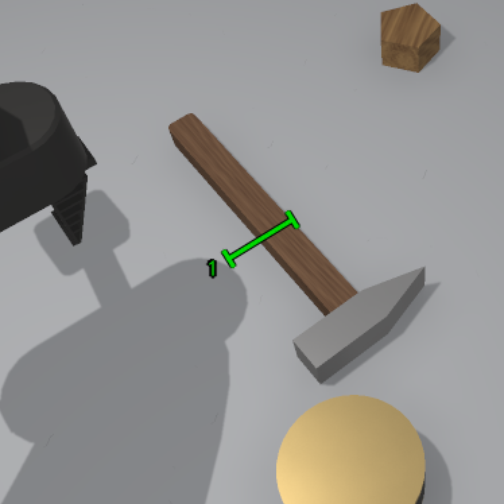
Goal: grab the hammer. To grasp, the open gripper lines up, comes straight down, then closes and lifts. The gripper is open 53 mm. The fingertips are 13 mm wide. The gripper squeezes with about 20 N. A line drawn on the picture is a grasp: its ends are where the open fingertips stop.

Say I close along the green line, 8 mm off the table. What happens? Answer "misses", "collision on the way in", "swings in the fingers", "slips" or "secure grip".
swings in the fingers
